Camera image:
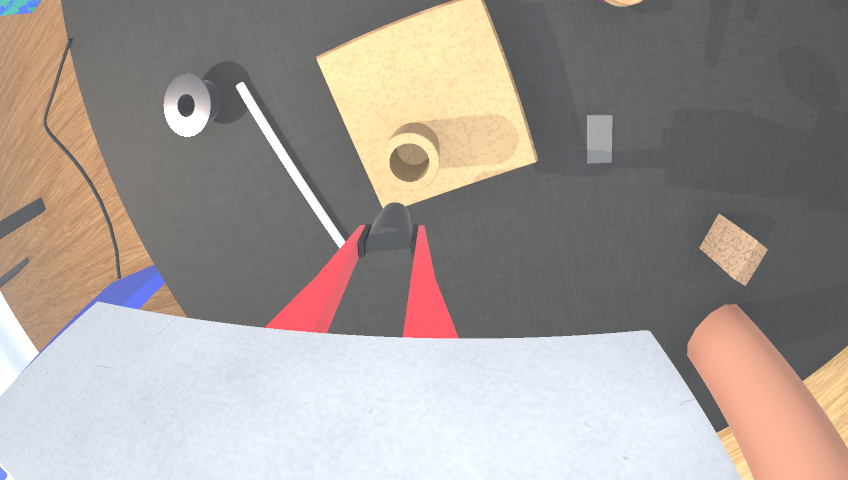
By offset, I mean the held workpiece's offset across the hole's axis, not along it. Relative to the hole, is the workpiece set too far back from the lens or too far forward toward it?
Too far back from the lens, 24 mm.

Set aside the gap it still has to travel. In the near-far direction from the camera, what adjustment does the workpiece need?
Move it nearer the camera.

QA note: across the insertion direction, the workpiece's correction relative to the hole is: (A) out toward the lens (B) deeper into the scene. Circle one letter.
A

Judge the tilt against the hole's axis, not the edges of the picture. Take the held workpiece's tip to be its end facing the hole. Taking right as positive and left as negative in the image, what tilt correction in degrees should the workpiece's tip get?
2°

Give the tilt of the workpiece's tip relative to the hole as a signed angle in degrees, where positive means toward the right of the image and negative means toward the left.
-2°
